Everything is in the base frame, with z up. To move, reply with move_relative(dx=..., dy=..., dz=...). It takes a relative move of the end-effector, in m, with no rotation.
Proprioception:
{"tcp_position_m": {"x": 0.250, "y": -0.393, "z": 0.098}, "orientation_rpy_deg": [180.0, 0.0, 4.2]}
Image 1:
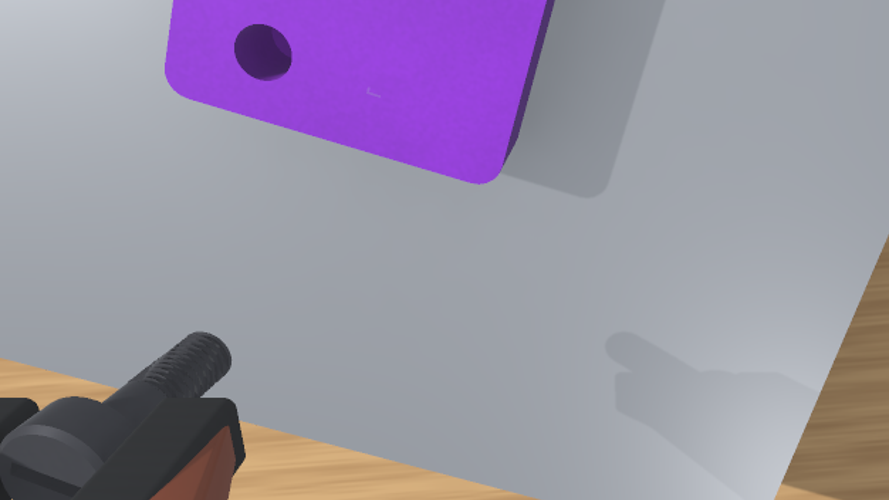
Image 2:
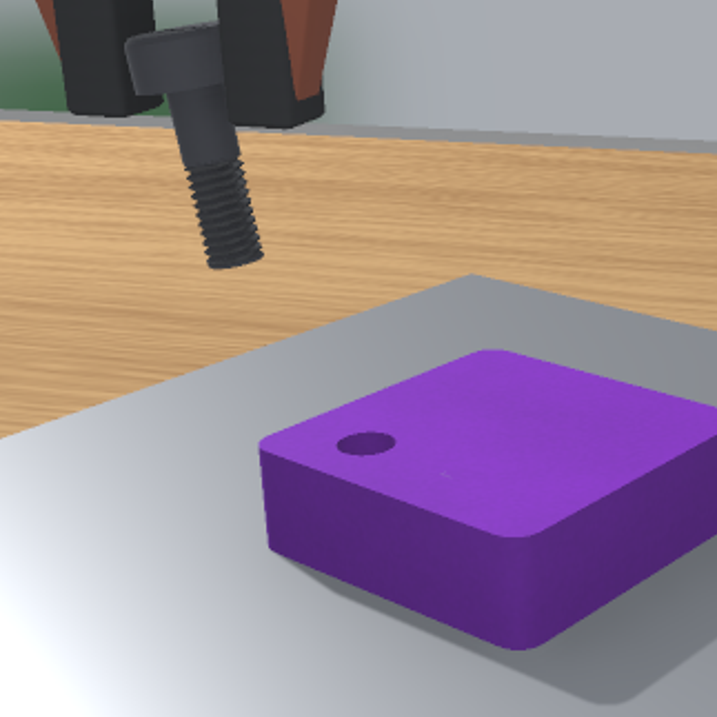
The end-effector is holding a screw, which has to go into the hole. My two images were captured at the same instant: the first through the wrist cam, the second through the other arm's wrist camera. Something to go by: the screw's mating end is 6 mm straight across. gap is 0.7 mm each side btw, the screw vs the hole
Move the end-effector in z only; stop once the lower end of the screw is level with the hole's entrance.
move_relative(dx=0.000, dy=0.000, dz=-0.031)

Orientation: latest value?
[180.0, 0.0, 4.2]
